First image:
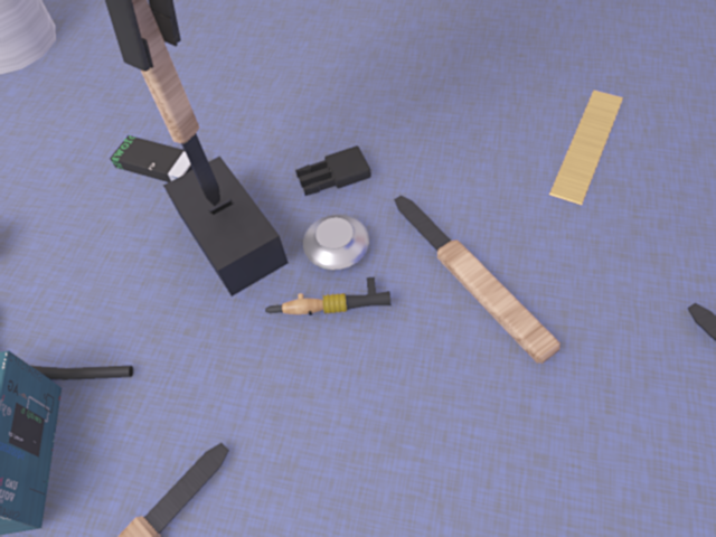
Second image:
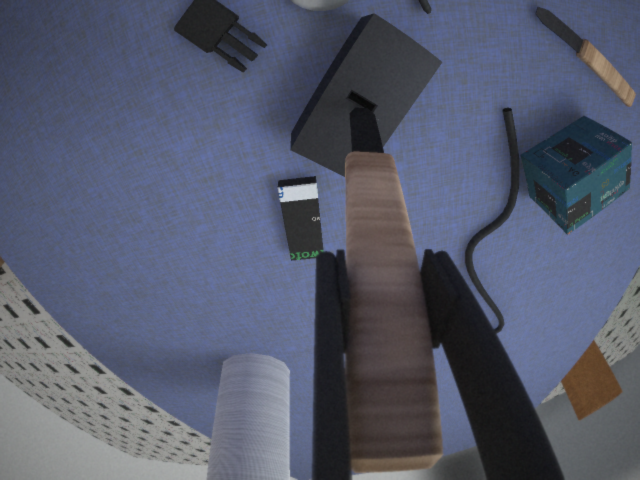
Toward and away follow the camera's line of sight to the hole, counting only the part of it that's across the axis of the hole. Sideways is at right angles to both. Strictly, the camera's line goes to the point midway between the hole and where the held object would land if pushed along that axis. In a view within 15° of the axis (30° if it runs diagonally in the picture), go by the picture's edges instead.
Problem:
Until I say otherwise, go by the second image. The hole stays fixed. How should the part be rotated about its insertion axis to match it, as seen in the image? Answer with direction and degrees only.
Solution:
clockwise 30 degrees
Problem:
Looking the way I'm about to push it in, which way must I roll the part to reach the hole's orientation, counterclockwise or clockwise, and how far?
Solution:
Clockwise, 30°.
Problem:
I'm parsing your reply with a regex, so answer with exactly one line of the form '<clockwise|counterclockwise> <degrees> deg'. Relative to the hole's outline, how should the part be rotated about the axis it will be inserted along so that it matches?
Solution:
clockwise 30 deg
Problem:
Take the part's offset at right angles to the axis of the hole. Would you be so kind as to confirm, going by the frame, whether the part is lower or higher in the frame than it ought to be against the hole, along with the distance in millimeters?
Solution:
Lower, 2.7 mm
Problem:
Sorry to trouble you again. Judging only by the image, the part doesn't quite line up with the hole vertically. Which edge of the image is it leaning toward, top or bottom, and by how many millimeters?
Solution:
Bottom, 2.7 mm
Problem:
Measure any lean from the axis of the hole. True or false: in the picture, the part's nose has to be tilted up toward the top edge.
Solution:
False
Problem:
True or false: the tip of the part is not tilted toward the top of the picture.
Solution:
False
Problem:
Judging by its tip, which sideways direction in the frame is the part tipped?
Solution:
Right
